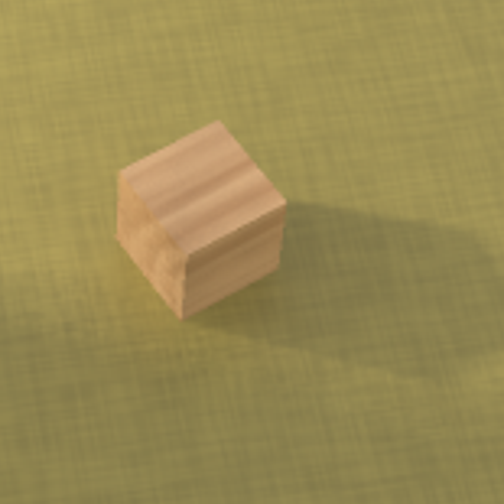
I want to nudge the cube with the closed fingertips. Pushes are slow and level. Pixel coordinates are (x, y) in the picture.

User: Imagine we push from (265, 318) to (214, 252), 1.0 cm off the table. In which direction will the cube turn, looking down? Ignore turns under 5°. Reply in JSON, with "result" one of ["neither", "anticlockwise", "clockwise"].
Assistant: {"result": "neither"}
